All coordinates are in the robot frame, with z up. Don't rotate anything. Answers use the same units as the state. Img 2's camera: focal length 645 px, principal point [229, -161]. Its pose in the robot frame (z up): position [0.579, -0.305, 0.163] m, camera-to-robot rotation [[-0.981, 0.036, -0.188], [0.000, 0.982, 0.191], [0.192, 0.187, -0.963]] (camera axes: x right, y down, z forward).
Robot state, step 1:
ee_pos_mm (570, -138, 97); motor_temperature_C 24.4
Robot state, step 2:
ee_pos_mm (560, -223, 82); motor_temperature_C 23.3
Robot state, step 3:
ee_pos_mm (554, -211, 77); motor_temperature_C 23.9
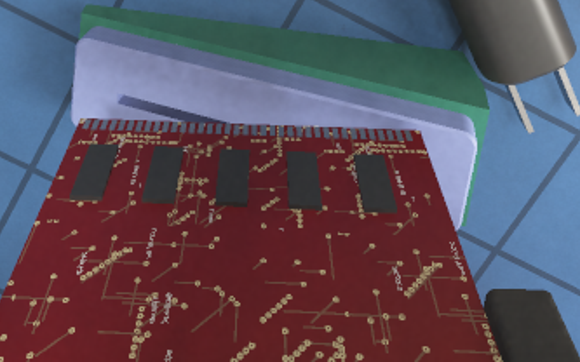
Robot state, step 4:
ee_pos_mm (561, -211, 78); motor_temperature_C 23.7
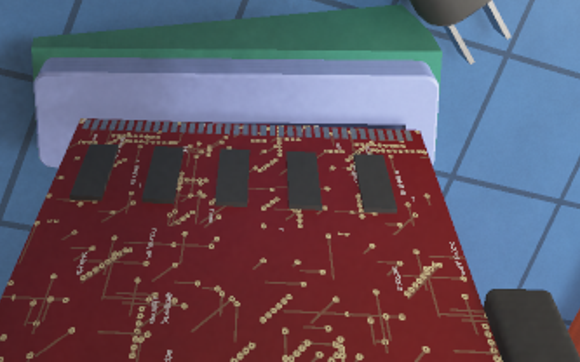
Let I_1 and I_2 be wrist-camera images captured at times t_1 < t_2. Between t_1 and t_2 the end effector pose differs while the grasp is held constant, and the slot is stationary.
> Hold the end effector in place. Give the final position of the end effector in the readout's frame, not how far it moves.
(561, -211, 78)
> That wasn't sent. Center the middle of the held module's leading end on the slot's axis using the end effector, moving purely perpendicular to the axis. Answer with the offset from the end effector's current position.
(0, 8, 0)
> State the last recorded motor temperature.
23.7 C
